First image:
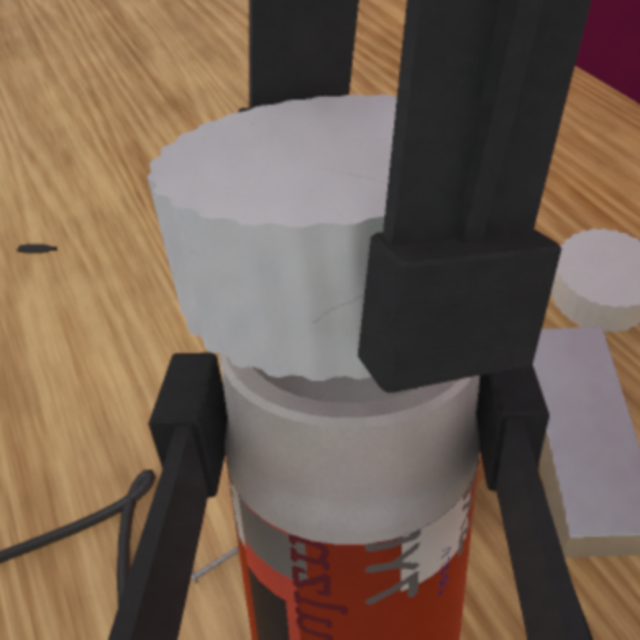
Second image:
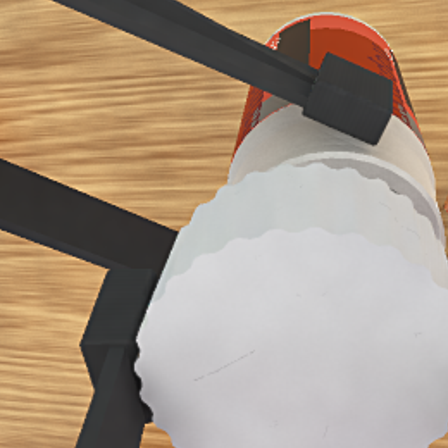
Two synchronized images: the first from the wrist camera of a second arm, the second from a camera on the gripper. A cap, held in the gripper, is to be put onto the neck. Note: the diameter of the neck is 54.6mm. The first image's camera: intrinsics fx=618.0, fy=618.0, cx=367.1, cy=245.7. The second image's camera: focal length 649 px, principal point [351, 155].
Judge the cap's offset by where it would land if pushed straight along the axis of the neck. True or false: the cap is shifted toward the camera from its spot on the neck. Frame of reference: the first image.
True
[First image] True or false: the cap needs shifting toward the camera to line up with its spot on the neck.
False
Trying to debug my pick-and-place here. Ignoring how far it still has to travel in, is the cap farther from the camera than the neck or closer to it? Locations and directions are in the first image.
Closer
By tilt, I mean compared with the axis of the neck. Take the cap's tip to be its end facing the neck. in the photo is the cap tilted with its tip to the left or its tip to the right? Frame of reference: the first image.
right
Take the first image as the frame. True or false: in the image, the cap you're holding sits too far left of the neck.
True
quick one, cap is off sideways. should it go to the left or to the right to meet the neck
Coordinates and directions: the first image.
to the right
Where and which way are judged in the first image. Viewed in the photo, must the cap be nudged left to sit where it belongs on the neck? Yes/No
No
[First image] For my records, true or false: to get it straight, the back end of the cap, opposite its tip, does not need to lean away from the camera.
False
